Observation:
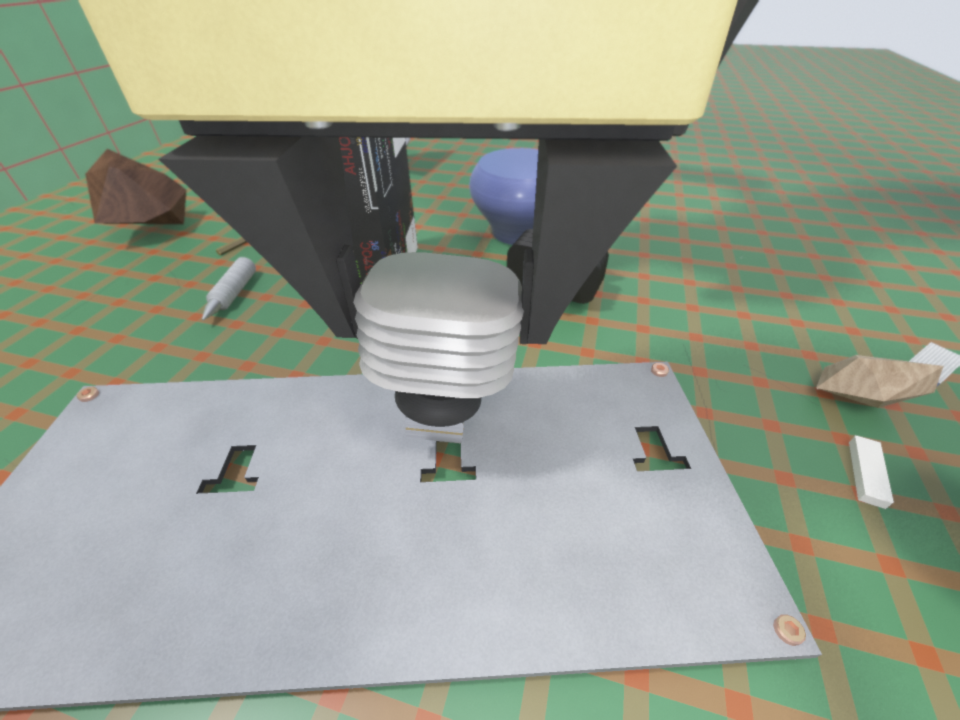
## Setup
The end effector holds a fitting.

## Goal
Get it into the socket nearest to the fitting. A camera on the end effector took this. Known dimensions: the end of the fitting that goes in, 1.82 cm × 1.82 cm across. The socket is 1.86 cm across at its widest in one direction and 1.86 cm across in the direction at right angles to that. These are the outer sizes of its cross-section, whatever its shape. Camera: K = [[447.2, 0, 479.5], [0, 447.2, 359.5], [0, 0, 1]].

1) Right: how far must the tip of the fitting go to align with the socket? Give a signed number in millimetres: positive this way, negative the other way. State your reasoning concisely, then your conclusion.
Bottom at [437, 422], socket at [448, 457]
Gap along the axis ≈ 10.6 mm
Pushed straight in, it lands at [439, 441]
Its miss has a component of 7.0 px left
Scale that way ≈ 2.87 px/mm
Offset = 7.0 / 2.87 = 2.4 mm
Answer: 2.4

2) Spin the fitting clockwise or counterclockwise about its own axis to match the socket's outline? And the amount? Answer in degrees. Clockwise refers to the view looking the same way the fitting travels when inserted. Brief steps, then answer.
Across its bottom, its midline runs from [412, 419] to [462, 424]
Matched to the socket, that would run from [411, 421] to [462, 422]
So it's rolled about 6° clockwise
Answer: counterclockwise, 6°

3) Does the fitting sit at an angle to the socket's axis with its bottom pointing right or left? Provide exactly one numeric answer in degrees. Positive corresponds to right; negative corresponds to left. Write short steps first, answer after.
Bottom at [437, 422]
50 mm back along its center line: [442, 290]
If it were straight, that would be at [423, 301]
The difference has a component of 20.4 px right
At about 3.73 px/mm, that's 20.4 / 3.73 = 5.5 mm
Its back end leans asin(5.5 / 50) = 6° that way, so its bottom points left
Answer: -6

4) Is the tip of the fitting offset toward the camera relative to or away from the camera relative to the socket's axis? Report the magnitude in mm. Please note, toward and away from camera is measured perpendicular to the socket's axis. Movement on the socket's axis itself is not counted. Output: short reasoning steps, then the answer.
Bottom at [437, 422], socket at [448, 457]
Gap along the axis ≈ 10.6 mm
Pushed straight in, it lands at [439, 441]
Its miss has a component of 17.4 px away from the camera
Scale that way ≈ 2.35 px/mm
Offset = 17.4 / 2.35 = 7.4 mm
Answer: away, 7.4 mm

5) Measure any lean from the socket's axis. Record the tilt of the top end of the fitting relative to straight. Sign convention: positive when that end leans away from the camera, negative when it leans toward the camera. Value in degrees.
6°

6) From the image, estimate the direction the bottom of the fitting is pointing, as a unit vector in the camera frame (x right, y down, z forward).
[-0.09, 0.80, 0.59]

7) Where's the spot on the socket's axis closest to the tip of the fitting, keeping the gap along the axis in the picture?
[446, 438]
